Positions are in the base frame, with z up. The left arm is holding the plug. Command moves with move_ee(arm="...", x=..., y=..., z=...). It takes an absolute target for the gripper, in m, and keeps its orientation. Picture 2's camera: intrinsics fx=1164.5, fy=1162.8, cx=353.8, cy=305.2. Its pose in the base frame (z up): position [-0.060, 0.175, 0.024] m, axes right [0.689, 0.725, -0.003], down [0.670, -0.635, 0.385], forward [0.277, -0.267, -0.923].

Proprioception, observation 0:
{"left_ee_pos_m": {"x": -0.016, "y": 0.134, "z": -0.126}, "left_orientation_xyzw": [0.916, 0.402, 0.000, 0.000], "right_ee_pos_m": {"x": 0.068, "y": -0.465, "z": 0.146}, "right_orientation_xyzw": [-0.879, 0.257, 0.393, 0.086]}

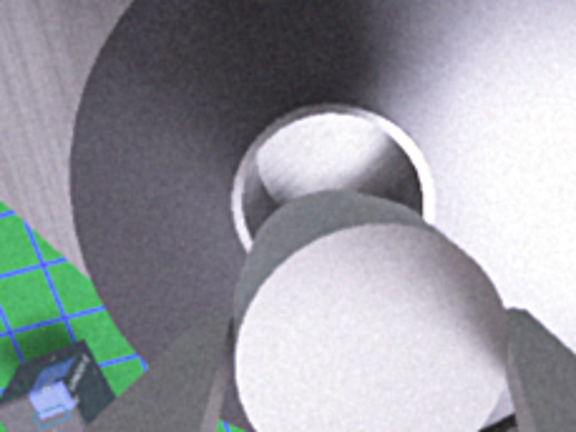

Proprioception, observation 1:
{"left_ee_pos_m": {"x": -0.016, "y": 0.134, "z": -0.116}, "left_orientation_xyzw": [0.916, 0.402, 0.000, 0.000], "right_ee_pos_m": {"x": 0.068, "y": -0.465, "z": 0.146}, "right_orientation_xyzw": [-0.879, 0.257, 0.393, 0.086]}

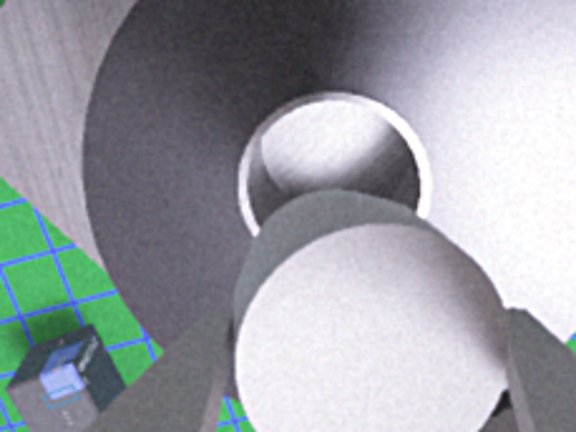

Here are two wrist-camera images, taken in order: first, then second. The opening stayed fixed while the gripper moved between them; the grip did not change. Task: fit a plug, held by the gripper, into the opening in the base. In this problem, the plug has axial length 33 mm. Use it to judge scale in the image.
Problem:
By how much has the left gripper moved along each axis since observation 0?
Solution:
{"x": 0.000, "y": 0.000, "z": 0.010}
